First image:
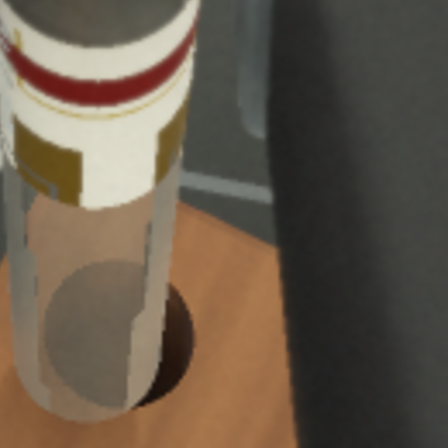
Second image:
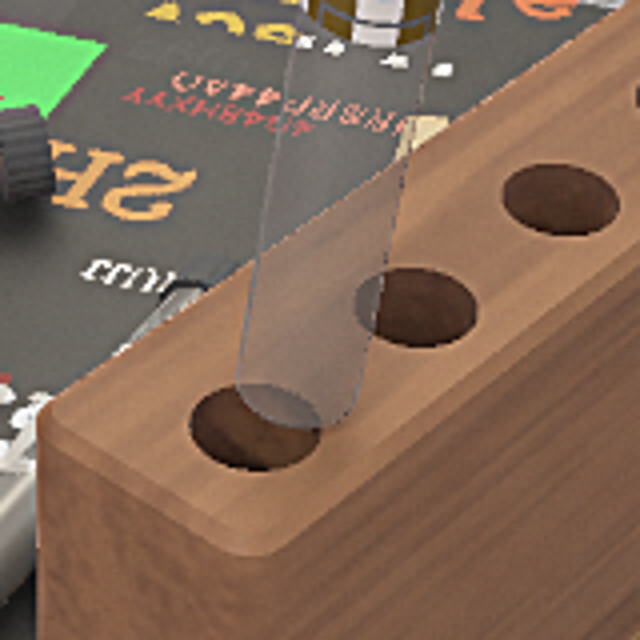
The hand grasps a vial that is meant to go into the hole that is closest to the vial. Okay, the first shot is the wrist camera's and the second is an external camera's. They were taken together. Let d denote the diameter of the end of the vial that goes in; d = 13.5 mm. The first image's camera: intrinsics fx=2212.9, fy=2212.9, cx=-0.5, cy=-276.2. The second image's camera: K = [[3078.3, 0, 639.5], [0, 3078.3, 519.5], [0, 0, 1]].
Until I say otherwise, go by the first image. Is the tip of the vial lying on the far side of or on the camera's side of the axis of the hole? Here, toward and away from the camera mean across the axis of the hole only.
Camera's side

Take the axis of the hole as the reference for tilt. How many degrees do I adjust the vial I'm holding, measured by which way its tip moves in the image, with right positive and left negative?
-5°

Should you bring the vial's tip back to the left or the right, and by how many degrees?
The left, 5°

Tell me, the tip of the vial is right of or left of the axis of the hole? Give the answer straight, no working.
Left

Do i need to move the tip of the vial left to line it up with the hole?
No
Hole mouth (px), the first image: (118, 333)
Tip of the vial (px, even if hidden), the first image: (86, 352)
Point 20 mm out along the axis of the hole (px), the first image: (145, 255)
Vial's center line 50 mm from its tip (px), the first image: (92, 126)
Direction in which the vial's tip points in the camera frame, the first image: [0.02, 0.57, 0.82]
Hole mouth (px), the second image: (255, 426)
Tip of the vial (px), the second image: (296, 390)
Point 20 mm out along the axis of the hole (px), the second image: (263, 282)
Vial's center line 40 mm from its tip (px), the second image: (352, 95)
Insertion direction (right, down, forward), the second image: [-0.12, 0.72, 0.68]
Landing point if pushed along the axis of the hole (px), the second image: (294, 414)
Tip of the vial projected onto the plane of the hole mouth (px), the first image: (82, 364)
